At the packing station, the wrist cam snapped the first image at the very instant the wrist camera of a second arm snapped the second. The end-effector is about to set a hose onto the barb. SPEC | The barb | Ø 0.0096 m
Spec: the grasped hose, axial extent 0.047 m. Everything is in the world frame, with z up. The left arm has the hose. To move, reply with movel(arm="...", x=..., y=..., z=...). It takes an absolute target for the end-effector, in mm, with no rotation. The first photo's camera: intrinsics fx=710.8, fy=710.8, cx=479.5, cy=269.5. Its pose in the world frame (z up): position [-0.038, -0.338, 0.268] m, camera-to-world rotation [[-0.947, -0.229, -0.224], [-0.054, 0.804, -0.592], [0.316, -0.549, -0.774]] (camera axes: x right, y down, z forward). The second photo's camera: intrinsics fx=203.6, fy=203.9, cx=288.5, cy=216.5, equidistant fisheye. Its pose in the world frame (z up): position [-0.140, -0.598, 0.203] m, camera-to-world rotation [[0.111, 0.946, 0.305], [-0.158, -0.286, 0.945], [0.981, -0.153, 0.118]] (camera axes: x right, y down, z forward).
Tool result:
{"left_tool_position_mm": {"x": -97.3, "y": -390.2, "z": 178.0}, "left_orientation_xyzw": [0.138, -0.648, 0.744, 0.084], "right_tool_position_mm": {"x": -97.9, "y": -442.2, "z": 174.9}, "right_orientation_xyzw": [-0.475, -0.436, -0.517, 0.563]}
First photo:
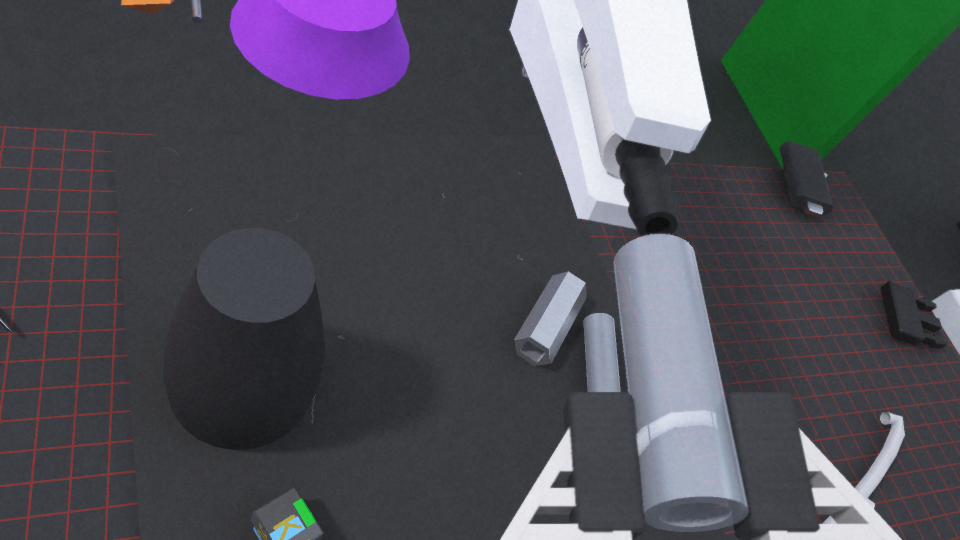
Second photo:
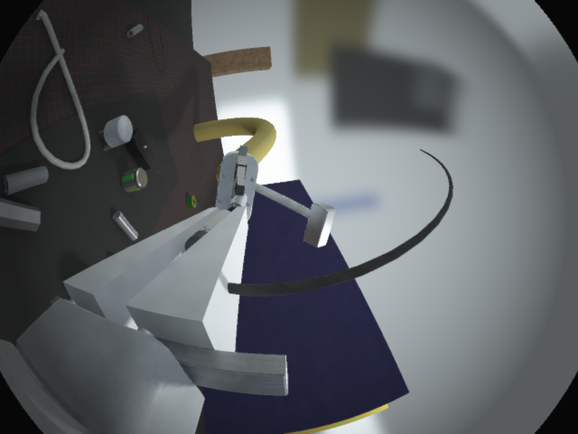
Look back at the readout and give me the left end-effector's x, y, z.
{"x": -97.3, "y": -390.2, "z": 178.0}

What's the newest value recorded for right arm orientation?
[-0.475, -0.436, -0.517, 0.563]

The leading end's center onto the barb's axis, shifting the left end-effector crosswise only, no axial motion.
movel(arm="left", x=-99.0, y=-390.4, z=179.4)
